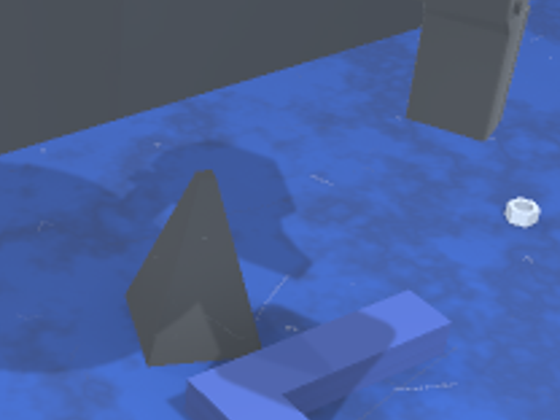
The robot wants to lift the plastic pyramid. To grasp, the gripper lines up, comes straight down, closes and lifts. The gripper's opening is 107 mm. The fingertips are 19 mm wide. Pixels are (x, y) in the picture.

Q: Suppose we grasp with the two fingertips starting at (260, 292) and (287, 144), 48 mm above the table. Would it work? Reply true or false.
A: false
